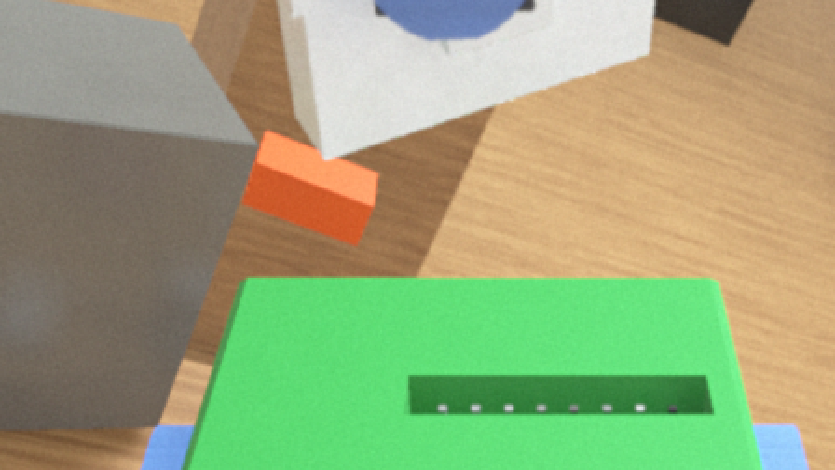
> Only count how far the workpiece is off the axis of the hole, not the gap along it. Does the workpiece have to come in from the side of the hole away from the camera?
No

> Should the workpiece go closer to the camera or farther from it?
Farther

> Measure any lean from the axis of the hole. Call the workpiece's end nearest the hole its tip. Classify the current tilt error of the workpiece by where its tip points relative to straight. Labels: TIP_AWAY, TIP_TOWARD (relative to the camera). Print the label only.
TIP_AWAY

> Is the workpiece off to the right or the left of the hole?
It's off to the left.

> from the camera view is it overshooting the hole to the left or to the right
to the left

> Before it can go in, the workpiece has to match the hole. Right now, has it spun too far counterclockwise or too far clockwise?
counterclockwise

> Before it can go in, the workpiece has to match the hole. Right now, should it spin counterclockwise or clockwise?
clockwise

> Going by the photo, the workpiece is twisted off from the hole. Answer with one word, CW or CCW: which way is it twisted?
CCW
